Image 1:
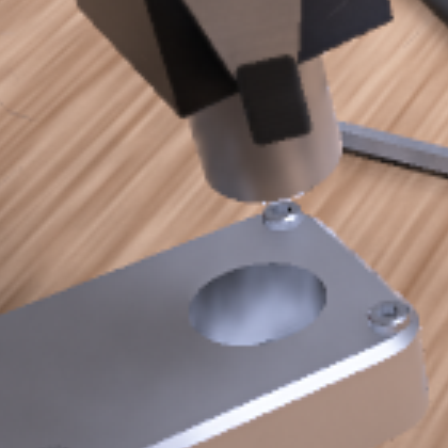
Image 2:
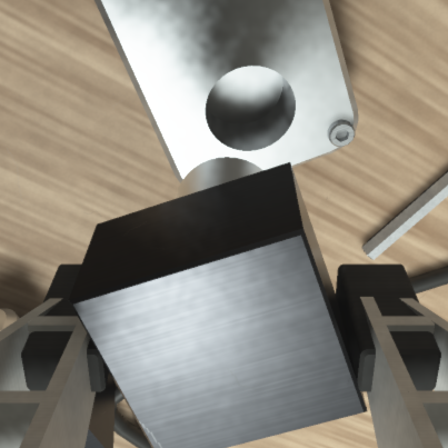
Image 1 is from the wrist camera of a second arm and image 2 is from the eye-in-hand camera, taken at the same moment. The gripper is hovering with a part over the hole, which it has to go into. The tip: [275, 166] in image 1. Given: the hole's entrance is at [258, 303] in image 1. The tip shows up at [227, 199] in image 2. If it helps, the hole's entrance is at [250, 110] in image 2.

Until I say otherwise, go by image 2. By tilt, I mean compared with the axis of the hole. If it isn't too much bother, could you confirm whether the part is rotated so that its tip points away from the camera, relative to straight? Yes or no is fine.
Yes
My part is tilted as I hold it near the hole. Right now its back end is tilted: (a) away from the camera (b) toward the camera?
b
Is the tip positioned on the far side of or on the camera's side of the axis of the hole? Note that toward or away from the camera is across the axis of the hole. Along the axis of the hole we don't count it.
far side
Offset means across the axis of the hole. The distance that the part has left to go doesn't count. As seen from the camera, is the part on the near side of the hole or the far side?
far
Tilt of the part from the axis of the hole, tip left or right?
right
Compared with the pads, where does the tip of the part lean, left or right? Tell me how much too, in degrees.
0°
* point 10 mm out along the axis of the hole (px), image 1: [247, 248]
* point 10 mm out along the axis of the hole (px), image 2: [257, 128]
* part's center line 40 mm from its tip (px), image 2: [225, 332]
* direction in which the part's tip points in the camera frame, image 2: [0.00, -0.45, 0.89]
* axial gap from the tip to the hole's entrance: 28 mm
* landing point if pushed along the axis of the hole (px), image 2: [212, 135]
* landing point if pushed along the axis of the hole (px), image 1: [304, 329]
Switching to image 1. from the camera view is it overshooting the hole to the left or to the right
to the right
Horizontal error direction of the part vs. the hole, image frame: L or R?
R
